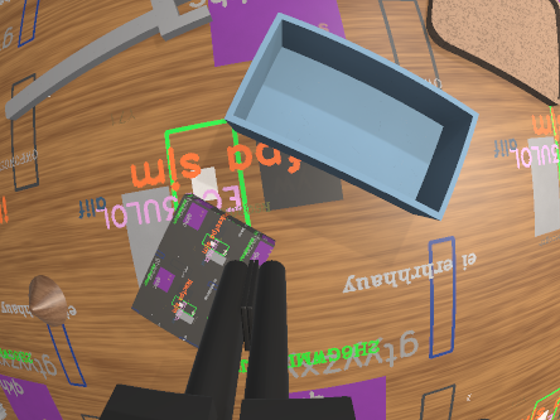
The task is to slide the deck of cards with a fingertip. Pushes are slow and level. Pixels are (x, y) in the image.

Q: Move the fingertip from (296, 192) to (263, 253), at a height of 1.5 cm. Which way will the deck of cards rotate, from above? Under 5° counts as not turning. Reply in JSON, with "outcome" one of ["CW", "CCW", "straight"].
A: {"outcome": "CW"}
